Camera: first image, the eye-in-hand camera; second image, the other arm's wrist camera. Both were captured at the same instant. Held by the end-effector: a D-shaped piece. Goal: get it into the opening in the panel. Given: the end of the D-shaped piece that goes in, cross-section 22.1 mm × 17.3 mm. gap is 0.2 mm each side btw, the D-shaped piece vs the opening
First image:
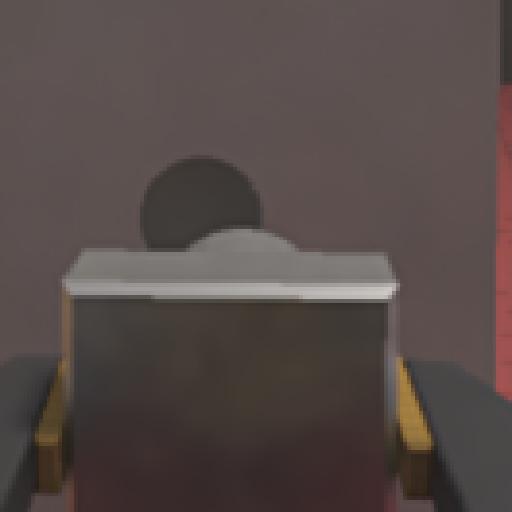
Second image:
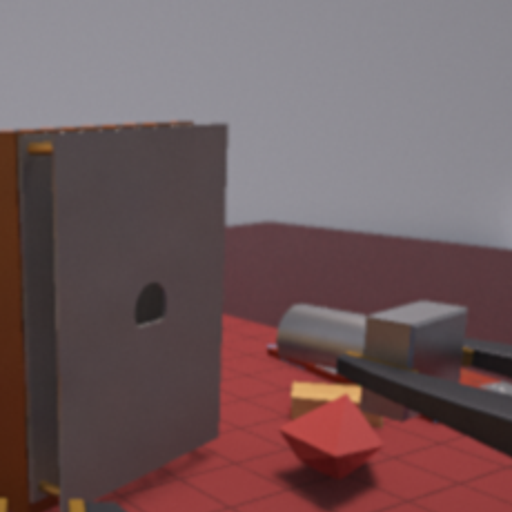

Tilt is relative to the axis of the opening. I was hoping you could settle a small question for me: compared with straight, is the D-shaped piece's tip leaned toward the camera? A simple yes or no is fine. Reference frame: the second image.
No
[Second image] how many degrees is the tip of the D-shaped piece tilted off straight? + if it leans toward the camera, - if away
-9°
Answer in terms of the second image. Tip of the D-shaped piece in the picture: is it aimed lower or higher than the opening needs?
higher
